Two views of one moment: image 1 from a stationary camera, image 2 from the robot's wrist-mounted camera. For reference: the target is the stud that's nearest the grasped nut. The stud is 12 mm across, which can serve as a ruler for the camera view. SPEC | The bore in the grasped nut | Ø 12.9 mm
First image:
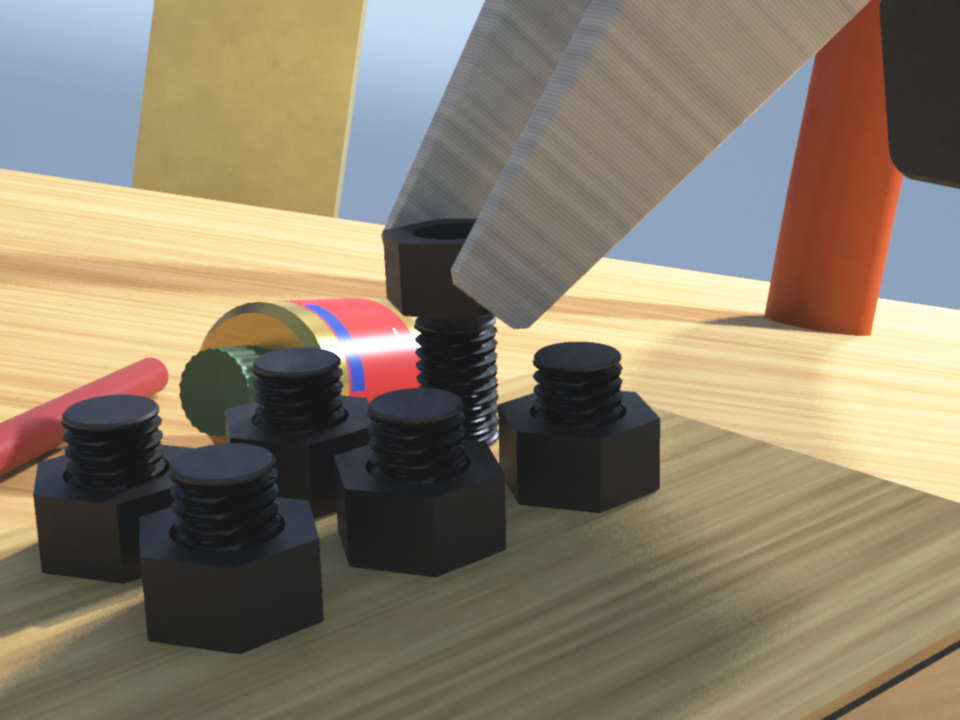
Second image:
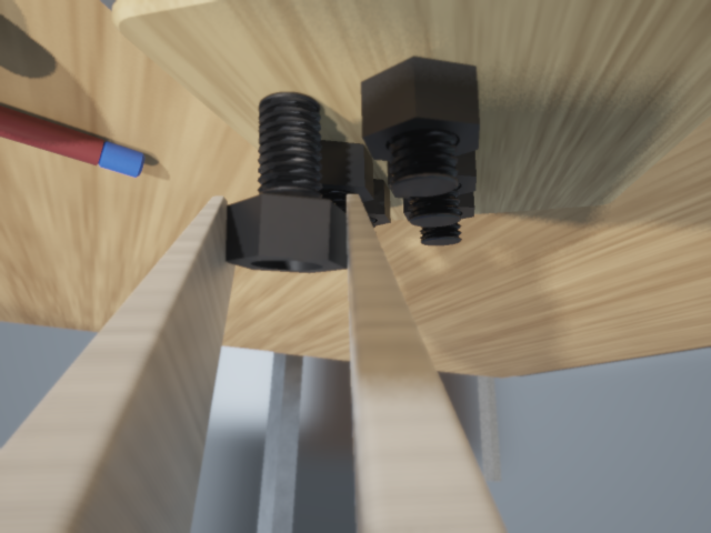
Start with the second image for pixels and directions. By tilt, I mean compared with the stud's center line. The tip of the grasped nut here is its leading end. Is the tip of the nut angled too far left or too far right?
Too far right

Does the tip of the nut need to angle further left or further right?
Further left

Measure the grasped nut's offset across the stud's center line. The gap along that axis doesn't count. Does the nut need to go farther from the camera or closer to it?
Farther from the camera, by 0.9 mm.

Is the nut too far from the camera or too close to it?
Too close to the camera, by 0.9 mm.

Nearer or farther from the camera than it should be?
nearer
